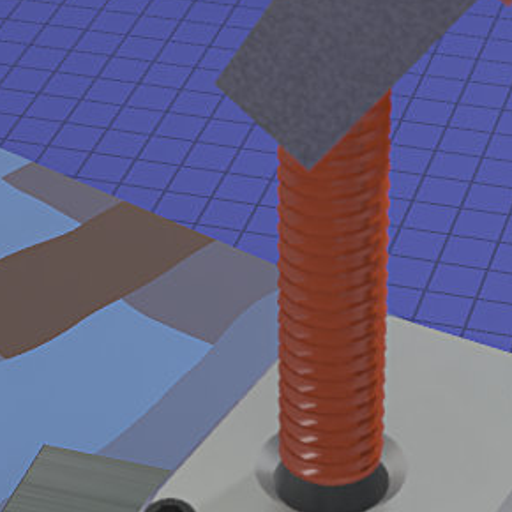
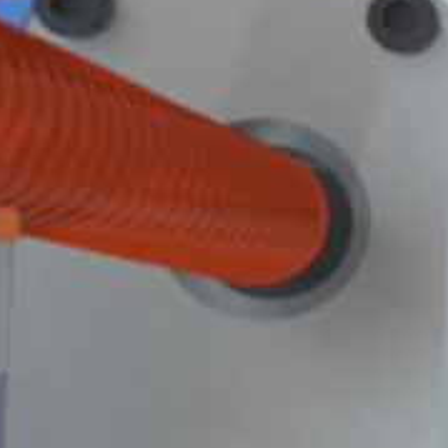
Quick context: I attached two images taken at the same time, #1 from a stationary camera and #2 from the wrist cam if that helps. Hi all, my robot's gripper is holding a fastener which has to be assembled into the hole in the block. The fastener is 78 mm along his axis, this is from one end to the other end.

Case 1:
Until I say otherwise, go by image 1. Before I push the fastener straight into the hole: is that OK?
Yes. It's lined up and straight, so push it straight in.
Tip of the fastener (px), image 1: (330, 454)
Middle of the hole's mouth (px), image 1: (330, 466)
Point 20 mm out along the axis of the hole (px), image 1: (331, 325)
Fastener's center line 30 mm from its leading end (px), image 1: (333, 234)
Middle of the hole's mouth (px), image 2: (264, 219)
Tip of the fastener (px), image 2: (257, 217)
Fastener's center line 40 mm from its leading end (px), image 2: (30, 139)
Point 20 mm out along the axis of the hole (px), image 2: (170, 186)
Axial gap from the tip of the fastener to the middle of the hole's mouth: 0.002 m
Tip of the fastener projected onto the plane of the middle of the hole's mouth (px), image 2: (264, 219)
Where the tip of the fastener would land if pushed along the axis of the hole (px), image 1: (330, 466)
